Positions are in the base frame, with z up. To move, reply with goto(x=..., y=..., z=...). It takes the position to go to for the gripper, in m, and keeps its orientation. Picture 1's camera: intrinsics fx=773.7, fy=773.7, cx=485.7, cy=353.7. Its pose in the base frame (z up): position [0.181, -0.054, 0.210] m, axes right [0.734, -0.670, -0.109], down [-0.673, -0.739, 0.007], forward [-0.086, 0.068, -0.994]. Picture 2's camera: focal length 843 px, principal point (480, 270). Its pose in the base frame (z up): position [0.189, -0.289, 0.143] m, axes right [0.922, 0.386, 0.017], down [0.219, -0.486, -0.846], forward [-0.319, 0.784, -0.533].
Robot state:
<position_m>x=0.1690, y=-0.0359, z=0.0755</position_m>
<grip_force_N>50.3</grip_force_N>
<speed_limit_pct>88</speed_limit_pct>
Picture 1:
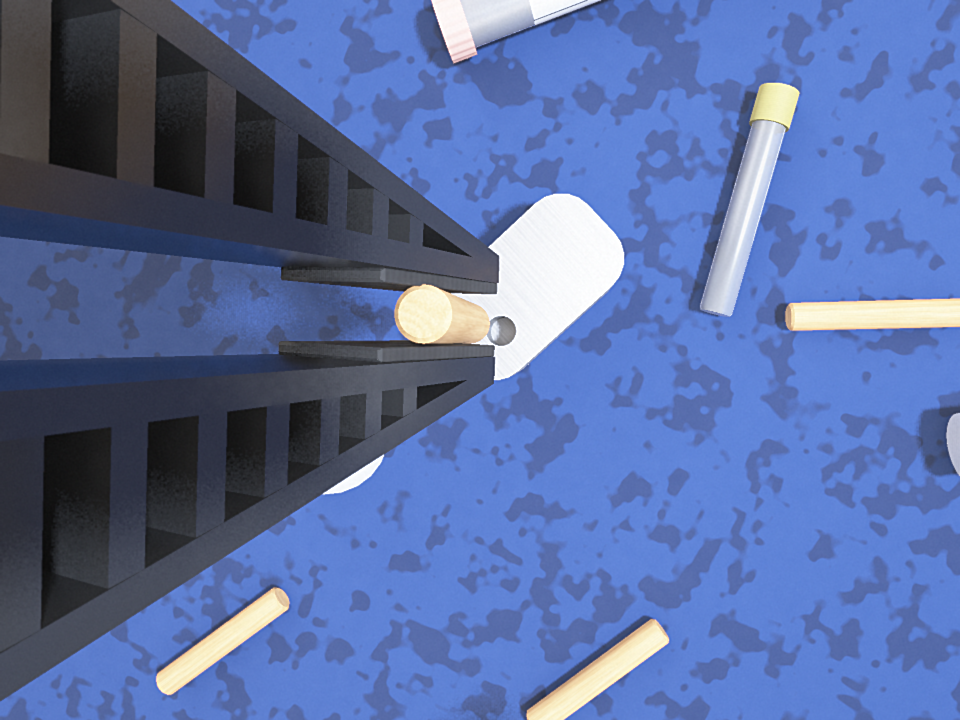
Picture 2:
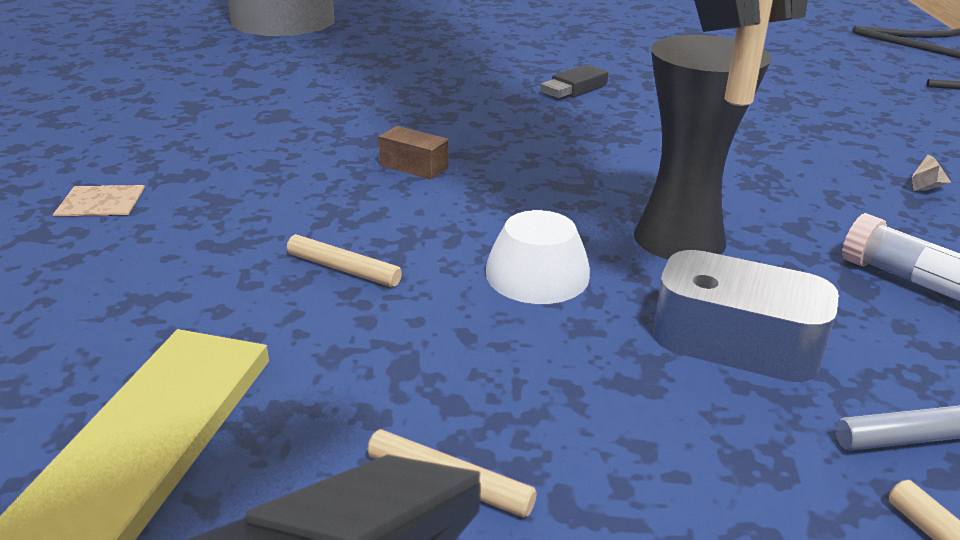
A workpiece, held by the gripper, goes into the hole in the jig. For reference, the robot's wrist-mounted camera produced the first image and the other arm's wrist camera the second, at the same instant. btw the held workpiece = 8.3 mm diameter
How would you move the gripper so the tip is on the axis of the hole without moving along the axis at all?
goto(x=0.1694, y=-0.0363, z=0.0755)

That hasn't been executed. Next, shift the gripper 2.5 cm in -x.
goto(x=0.1440, y=-0.0359, z=0.0755)
